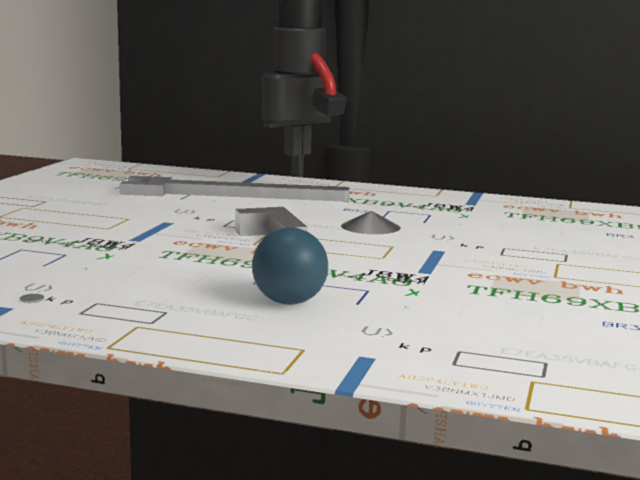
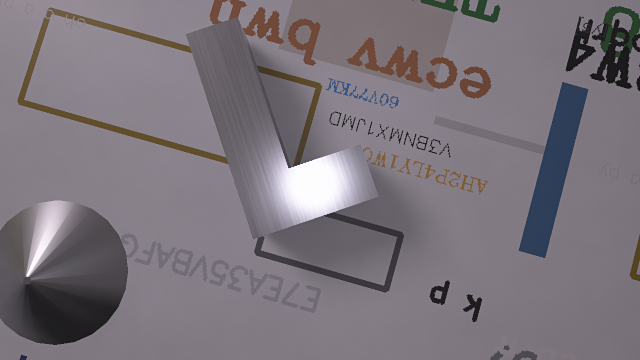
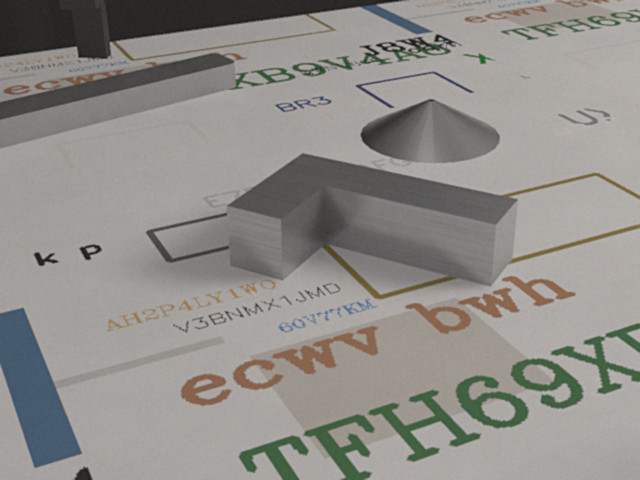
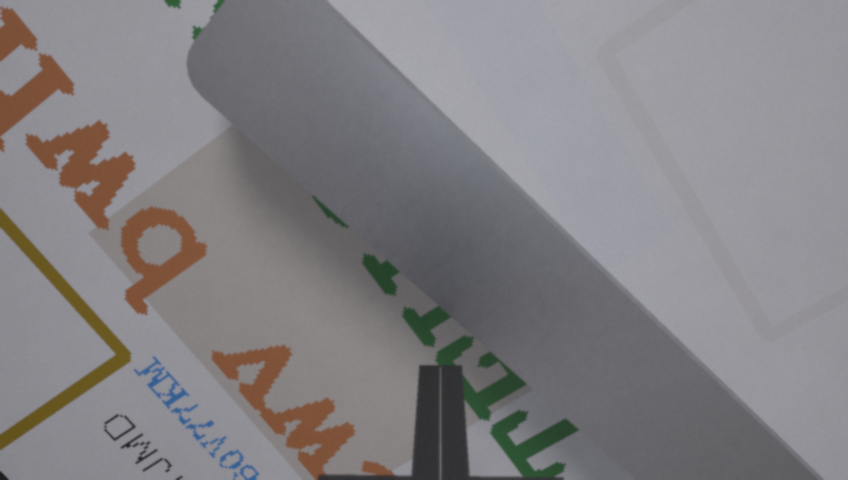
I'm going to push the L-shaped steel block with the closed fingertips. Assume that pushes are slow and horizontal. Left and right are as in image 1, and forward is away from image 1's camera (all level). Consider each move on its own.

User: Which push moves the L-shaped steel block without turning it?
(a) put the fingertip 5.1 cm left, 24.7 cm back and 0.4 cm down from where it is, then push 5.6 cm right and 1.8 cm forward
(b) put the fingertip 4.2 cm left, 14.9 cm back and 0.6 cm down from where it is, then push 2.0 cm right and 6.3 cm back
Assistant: (b)

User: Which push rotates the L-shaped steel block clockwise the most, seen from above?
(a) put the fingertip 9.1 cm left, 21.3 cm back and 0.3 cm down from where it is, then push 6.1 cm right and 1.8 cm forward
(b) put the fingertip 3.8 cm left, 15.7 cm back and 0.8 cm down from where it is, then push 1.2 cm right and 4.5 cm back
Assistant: (a)

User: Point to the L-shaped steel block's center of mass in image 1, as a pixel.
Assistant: (275, 226)

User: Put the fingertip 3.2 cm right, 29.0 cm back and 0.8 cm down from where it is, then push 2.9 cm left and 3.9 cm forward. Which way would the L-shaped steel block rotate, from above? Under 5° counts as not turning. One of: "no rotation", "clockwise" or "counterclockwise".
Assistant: no rotation

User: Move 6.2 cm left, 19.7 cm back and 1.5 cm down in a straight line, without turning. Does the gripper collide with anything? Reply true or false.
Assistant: true

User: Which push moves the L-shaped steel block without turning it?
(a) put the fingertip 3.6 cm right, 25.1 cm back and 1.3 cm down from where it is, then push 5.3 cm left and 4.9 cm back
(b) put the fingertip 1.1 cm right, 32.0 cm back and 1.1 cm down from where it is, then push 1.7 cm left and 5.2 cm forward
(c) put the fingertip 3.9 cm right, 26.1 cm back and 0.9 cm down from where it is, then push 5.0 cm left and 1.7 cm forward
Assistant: (b)

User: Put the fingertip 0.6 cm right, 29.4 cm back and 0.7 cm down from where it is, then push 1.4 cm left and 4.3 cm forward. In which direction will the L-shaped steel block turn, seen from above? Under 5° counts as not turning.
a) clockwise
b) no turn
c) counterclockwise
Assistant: b

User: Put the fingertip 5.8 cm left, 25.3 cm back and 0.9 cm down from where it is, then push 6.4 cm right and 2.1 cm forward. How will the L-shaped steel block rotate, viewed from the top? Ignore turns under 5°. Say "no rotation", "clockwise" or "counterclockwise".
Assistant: counterclockwise

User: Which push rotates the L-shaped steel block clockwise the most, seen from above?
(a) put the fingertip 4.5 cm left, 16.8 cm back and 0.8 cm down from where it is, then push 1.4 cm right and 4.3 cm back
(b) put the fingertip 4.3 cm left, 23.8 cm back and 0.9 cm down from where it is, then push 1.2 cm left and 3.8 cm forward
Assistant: (b)

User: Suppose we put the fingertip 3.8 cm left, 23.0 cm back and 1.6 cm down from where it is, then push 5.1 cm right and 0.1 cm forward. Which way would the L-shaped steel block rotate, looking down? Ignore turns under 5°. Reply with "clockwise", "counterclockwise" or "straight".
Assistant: counterclockwise

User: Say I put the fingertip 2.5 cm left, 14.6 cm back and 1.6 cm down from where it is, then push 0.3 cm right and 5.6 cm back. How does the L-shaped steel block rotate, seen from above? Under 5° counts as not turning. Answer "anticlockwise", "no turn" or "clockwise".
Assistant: no turn
